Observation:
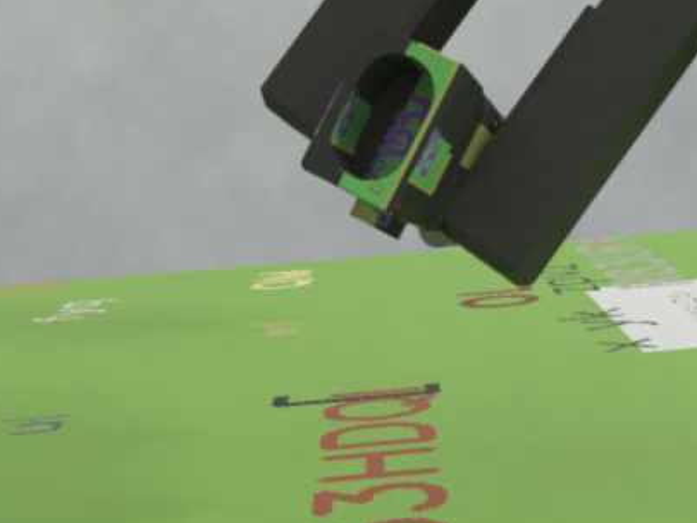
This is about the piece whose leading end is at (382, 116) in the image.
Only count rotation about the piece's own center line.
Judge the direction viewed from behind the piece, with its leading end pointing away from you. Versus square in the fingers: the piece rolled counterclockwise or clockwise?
Clockwise
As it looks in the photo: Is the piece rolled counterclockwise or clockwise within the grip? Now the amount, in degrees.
8° counterclockwise
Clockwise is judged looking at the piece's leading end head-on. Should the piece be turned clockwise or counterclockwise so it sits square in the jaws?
Clockwise
